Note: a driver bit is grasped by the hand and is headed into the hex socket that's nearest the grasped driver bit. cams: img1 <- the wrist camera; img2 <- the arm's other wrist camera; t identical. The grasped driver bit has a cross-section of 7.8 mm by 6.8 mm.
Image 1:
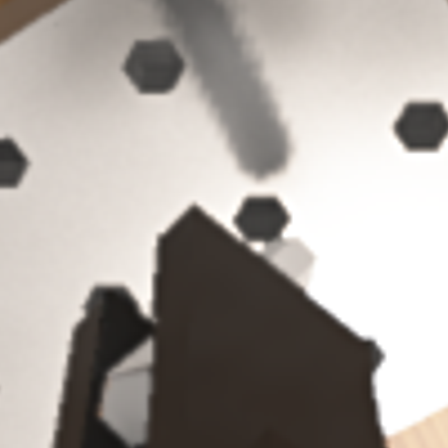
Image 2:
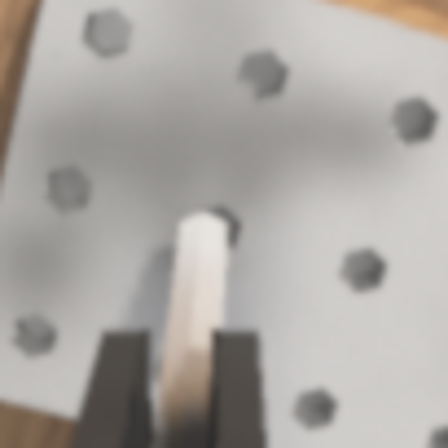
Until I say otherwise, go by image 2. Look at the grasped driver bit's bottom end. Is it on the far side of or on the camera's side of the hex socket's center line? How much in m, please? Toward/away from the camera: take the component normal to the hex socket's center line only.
Camera's side, 0.0028 m
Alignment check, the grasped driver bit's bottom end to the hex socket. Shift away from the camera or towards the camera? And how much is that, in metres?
Away, 0.0028 m
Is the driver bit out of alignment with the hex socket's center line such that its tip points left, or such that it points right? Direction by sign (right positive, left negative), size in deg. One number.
1
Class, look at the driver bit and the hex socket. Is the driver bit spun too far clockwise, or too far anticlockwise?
anticlockwise
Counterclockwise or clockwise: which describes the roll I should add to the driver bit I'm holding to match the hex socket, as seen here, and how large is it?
Clockwise, 16°.
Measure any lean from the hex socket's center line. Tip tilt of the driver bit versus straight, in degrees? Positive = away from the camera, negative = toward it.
-22°
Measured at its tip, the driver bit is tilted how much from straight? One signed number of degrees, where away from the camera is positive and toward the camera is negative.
-22°
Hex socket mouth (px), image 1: (262, 219)
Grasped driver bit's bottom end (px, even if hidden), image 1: (291, 263)
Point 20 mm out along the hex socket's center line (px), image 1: (266, 291)
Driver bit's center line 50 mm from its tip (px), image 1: (186, 363)
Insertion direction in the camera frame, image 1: [0.00, -0.47, 0.88]
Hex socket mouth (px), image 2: (217, 229)
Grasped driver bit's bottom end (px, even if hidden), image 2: (204, 231)
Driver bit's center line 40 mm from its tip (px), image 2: (184, 431)
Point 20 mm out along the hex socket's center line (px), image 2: (215, 267)
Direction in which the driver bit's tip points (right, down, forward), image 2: [0.05, -0.75, 0.66]
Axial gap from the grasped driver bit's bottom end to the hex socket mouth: 0.0114 m
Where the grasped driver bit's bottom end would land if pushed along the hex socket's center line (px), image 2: (205, 211)
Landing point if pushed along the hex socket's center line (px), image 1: (287, 223)
